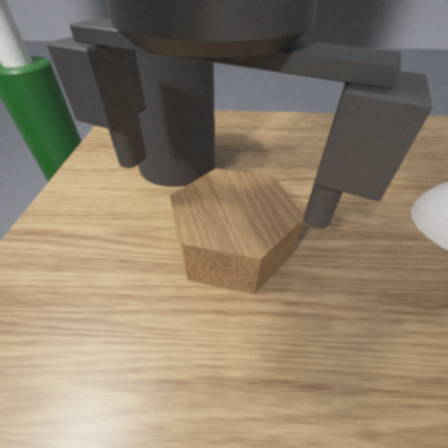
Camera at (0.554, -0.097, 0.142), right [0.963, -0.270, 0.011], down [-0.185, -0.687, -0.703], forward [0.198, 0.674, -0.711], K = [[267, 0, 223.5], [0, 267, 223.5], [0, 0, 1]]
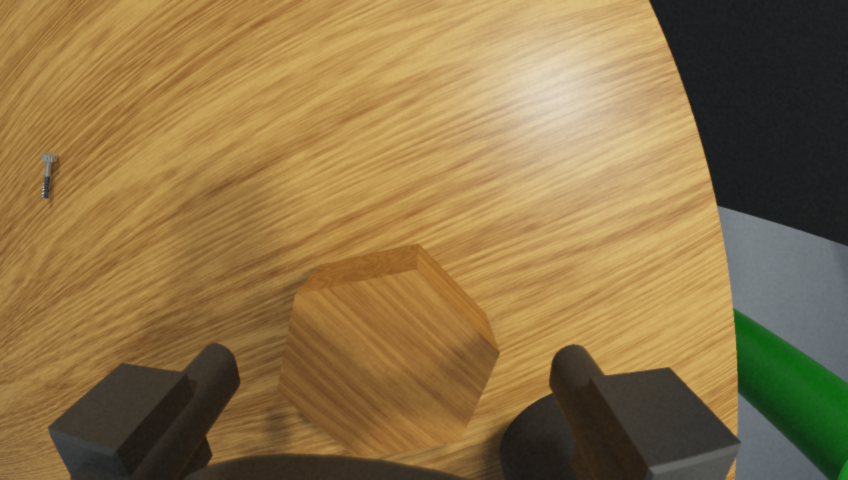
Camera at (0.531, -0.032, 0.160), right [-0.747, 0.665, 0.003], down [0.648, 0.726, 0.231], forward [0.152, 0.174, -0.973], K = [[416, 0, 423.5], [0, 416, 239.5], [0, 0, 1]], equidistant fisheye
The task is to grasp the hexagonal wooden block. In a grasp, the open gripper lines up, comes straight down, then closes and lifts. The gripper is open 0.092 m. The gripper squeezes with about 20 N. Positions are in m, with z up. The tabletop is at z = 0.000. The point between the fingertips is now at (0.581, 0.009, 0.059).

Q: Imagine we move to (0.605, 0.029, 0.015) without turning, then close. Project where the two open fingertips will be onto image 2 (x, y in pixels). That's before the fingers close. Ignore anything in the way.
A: (281, 378) and (500, 380)

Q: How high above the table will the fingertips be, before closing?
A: 0.015 m

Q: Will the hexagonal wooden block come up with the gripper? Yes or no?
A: Yes
